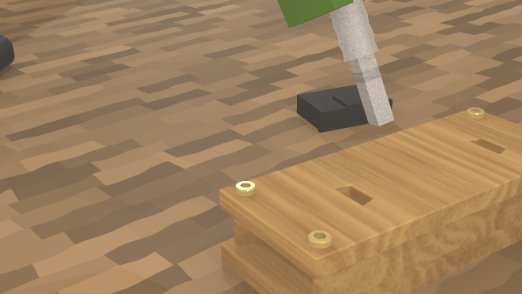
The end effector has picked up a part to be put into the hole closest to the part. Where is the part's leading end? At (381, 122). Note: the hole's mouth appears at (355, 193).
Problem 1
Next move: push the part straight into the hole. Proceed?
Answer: Not yet. Swing the part's rear end 22 deg right and 14 deg to the near side, pivoting on its leading end. Turn it 27 deg counterclockwise, as seen from its rear end. Shift the part 5.6 mm left and 5.6 mm to the near side. Then guide it straight in.
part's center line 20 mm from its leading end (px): (359, 50)
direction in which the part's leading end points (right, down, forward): [0.34, 0.92, 0.21]
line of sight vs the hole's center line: 62 deg
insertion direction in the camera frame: [0.02, 0.86, 0.52]
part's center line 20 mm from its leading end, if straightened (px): (388, 48)
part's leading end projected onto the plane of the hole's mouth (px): (376, 185)
